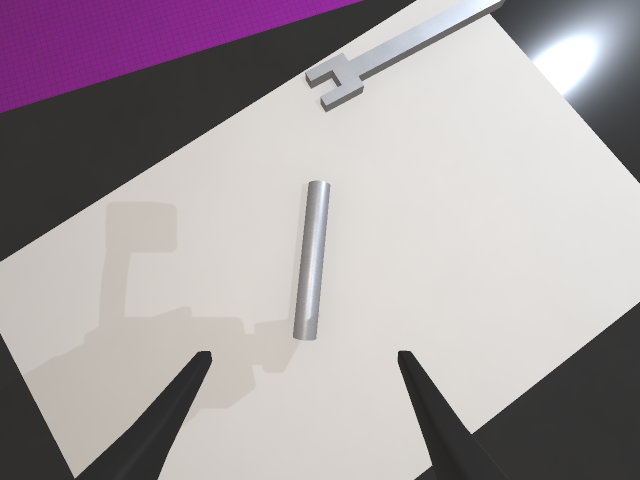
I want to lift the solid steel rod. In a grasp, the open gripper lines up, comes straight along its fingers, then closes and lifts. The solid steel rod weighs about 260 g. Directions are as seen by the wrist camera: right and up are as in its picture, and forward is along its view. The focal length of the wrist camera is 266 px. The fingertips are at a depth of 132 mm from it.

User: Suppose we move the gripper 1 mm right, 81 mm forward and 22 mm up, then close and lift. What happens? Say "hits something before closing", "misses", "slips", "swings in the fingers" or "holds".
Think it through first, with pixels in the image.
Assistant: Open fingertips: [253, 284] and [368, 284]
Their height above the table: 10 mm
Way in: clear.
The fingers overlap it by 12 mm from their tips.
Width at the pads: 18 mm
Once gripped, the pads press on it about 5° from head-on.
Weight: about 260 g
Center of mass: [312, 258]
The pads can hold that.
Answer: holds
